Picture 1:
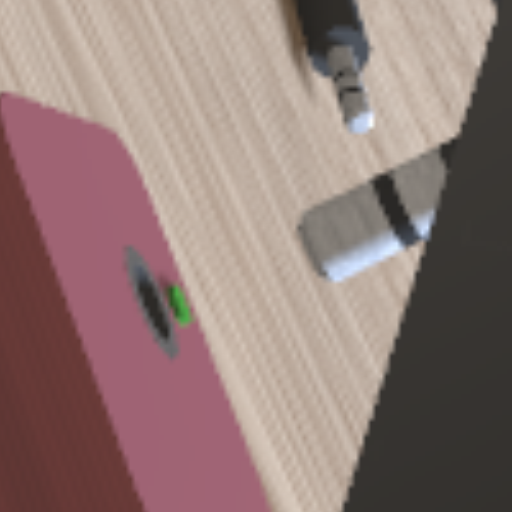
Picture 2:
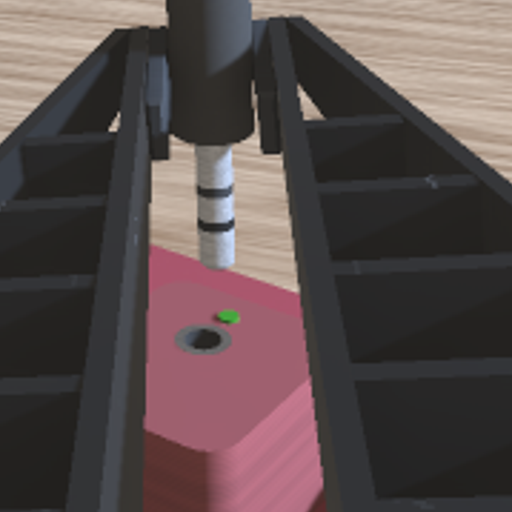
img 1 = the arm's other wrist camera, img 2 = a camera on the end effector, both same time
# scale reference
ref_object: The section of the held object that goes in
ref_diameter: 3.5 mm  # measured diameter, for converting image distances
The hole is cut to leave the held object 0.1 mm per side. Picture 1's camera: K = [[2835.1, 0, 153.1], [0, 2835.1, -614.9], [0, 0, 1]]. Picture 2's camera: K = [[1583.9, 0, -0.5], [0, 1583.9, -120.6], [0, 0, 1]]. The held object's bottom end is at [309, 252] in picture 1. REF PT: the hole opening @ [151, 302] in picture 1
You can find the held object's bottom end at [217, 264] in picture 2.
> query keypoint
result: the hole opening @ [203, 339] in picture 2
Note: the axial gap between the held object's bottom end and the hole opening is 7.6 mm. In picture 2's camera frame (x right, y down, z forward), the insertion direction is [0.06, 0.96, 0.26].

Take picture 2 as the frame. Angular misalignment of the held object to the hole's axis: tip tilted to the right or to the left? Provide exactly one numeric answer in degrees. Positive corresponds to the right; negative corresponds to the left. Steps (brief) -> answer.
Tip at [217, 264]
20 mm back along its center line: [210, 70]
If it were straight, that would be at [212, 72]
The difference has a component of 2.1 px to the left
At about 10.71 px/mm, that's 2.1 / 10.71 = 0.2 mm
Its tail end leans asin(0.2 / 20) = 1° that way, so its tip points to the right
So: 1
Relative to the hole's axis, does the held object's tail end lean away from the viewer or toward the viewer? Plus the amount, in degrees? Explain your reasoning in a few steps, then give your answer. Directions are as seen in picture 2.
If it were straight, the held object would be seen about 61° from end-on
It's seen about 63° from end-on
Its tail end leans 63 - 61 = 2° away from the viewer, so its tip points toward the viewer
So: Away, 2 degrees
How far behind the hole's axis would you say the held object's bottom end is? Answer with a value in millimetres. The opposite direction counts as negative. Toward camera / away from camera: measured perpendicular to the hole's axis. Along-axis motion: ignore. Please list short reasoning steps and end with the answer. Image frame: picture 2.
Picture 2: tip at [217, 264], hole at [203, 339]
Picture 1: tip at [309, 252], hole at [151, 302]
Let g be the gap along the axis, d the offset away from picture 2's camera, and s the offset to the right in picture 2
s ≈ 1.5 mm
In picture 2 it looks 7.0 mm out along the axis: 0.85 g + 0.52 d = 7.0
In picture 1 it looks 0.9 mm across the axis (down is positive): -0.44 d + 0.9 s = 0.9
Solving: g = 7.6 mm, d = 1.0 mm
So: 1.0
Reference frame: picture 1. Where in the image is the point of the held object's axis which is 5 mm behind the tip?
[403, 205]
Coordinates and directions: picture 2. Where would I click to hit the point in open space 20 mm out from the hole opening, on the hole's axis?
[198, 152]
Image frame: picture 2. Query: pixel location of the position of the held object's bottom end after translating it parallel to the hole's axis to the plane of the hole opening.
[218, 333]
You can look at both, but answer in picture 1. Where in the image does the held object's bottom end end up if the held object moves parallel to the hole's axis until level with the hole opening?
[165, 317]
